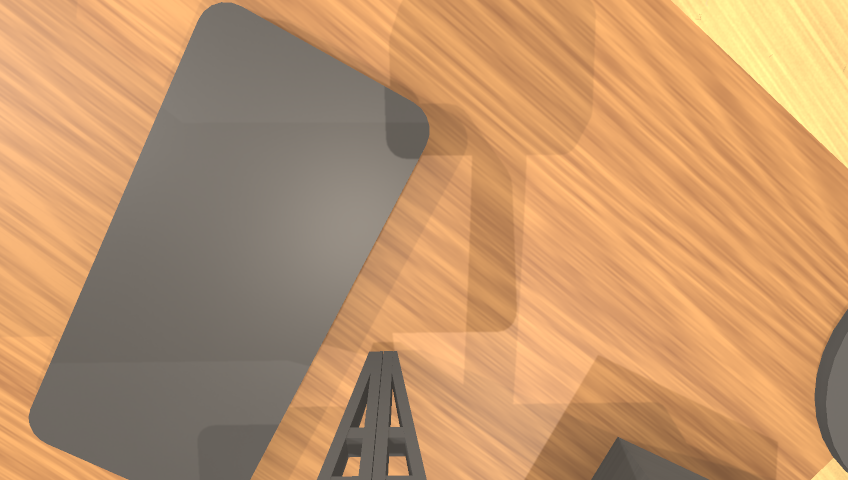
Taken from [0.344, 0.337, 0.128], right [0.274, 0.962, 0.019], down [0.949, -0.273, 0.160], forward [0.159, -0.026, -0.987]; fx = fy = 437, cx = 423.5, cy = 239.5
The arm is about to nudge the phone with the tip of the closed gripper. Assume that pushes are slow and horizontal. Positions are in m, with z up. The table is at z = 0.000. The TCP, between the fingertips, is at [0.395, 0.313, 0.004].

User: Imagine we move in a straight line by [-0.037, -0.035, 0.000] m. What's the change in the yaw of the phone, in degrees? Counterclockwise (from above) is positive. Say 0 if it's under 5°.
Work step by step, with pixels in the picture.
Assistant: The push goes from [383, 359] to [228, 276].
In the picture, it goes mostly left.
The center of mass is at [226, 279].
The push's line passes through the center of mass.
Pushing left, through the center of mass, slides it with almost no turn.
Answer: 0

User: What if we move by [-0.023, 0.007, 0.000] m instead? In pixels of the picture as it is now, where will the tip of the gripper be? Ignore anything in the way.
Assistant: [383, 279]

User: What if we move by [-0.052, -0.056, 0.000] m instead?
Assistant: [140, 246]

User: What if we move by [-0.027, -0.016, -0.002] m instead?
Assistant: [306, 286]
